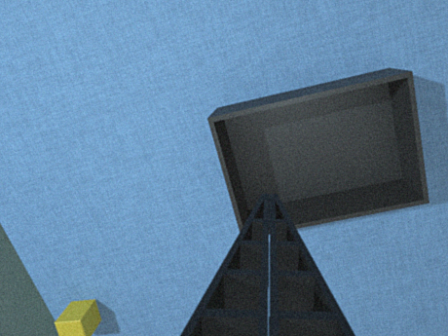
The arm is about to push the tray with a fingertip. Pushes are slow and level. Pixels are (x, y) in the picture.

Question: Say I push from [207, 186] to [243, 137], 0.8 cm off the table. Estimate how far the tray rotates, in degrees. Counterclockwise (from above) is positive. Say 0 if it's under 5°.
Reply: -16

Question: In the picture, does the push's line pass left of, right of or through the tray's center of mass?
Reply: Left of it

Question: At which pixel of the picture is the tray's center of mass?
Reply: [315, 149]

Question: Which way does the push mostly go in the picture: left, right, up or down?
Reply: up
